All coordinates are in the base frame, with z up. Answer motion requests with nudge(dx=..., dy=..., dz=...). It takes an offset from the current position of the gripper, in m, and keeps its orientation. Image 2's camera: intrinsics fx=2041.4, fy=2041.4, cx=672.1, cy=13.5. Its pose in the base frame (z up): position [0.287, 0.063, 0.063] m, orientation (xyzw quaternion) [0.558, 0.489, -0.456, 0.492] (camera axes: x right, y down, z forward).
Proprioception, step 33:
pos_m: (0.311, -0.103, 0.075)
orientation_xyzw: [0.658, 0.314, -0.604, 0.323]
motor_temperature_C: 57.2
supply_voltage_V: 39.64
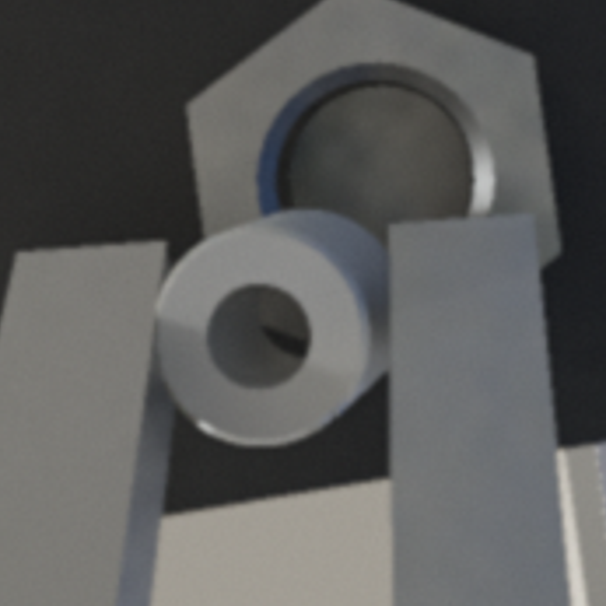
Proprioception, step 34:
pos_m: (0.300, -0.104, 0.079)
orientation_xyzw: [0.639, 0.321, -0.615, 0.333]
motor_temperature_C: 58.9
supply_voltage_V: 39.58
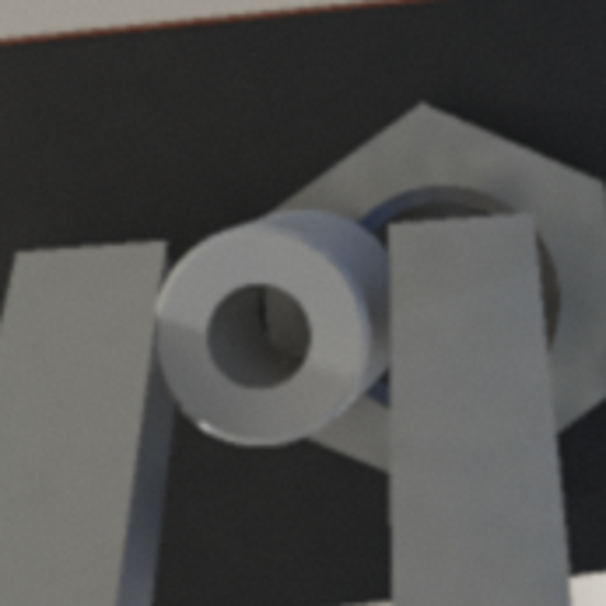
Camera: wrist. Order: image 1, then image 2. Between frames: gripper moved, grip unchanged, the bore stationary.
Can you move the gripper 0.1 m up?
nudge(dx=0.000, dy=0.000, dz=0.100)
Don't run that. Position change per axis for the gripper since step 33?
(-0.011, -0.001, 0.004)
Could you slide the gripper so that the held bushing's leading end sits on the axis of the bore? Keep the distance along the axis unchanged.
nudge(dx=0.001, dy=0.000, dz=-0.011)
